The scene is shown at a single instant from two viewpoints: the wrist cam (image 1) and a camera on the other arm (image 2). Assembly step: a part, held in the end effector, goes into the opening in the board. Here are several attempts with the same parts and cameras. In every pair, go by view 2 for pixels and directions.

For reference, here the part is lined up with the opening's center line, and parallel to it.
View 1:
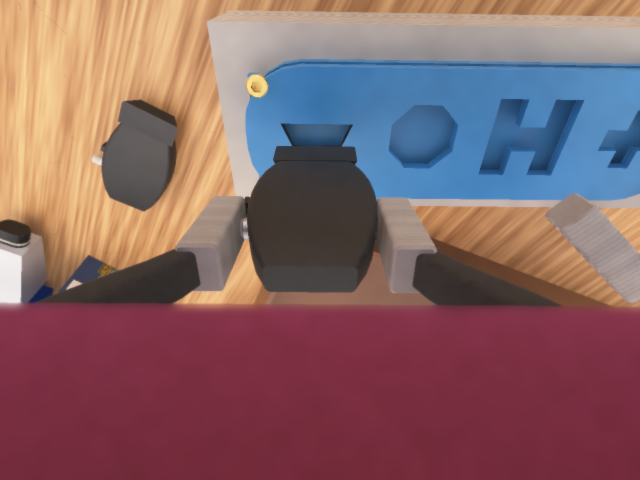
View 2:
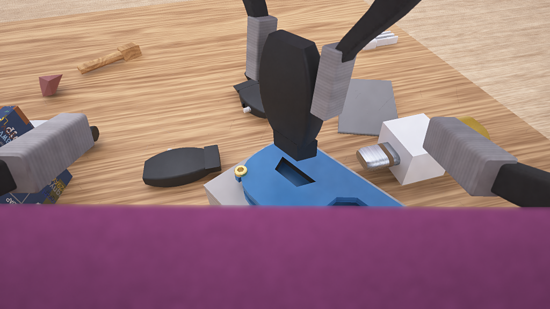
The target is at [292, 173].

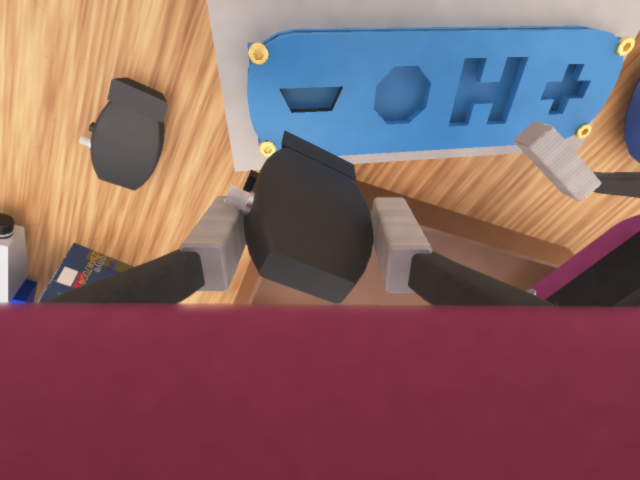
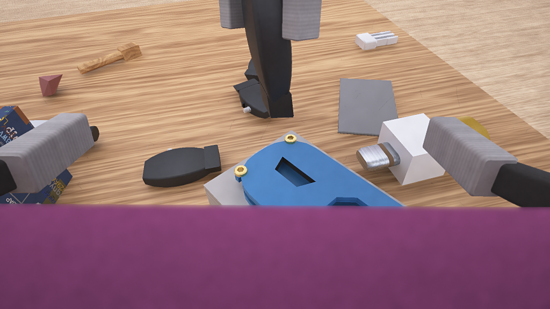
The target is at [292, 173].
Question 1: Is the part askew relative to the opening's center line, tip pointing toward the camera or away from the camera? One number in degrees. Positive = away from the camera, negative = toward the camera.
-8
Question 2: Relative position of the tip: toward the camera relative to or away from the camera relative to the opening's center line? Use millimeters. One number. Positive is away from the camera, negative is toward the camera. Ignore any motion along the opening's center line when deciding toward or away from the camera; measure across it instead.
0.7

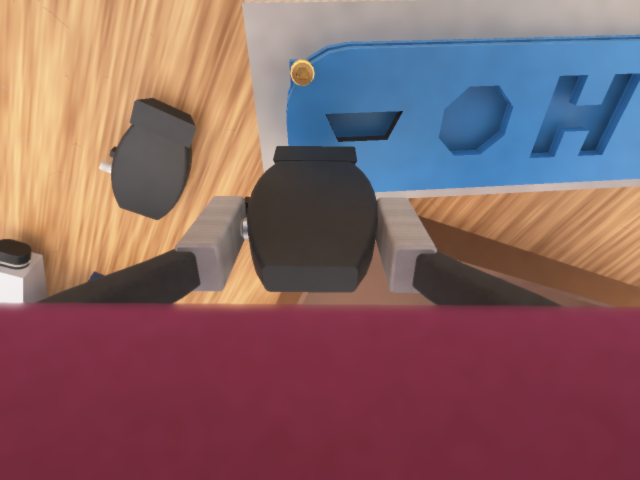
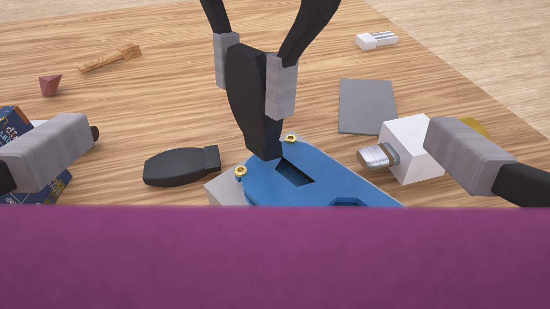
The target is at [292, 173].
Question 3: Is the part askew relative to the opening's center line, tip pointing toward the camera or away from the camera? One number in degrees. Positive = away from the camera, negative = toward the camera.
-4
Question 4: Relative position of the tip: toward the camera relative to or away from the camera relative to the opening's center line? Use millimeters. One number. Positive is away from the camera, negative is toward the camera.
8.3

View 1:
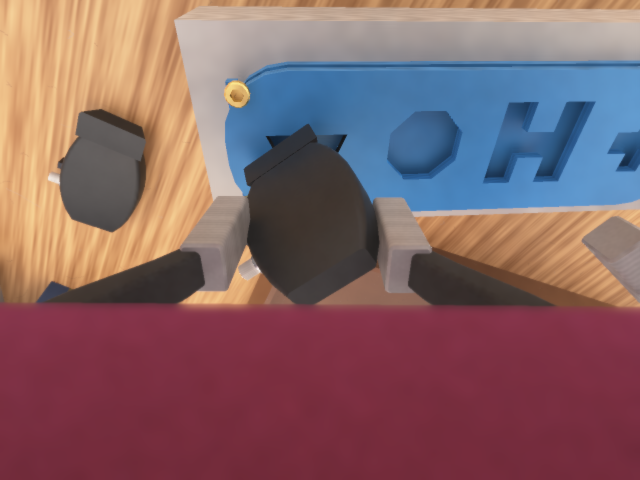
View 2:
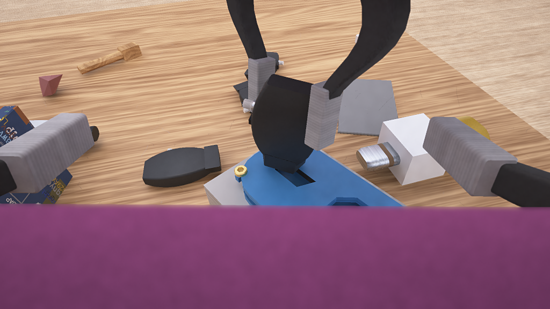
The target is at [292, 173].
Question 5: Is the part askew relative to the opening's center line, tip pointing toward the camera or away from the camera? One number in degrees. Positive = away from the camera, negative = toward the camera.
10
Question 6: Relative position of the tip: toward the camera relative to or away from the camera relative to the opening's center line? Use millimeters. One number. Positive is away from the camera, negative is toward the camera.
4.8

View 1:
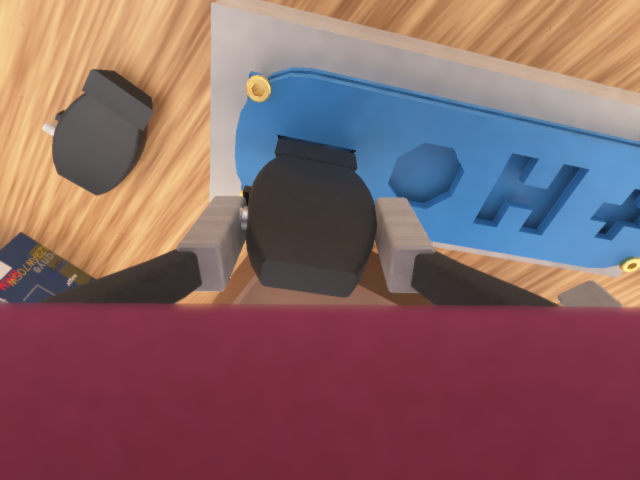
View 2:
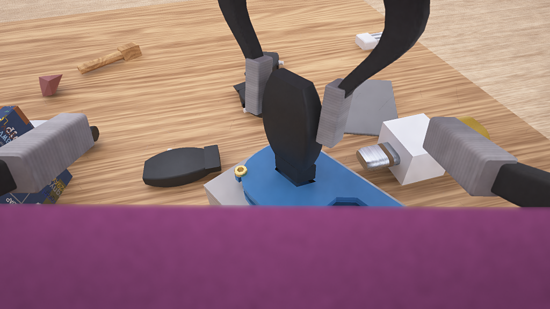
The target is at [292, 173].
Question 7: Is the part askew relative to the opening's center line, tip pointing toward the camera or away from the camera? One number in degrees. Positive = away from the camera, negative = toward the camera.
0
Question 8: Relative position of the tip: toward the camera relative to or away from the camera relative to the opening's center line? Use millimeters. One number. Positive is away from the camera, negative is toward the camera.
0.0

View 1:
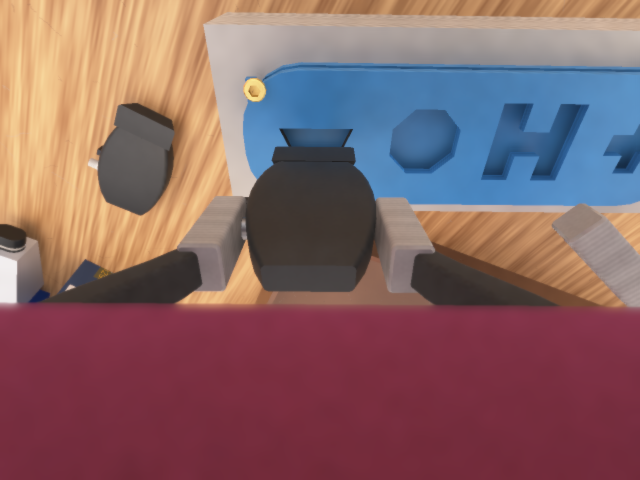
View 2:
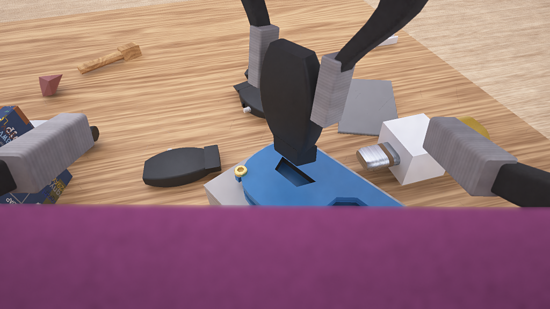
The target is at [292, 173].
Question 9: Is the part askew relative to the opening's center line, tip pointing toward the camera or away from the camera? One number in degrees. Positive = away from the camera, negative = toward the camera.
0
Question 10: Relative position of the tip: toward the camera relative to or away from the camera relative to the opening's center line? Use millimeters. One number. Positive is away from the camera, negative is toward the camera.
0.2
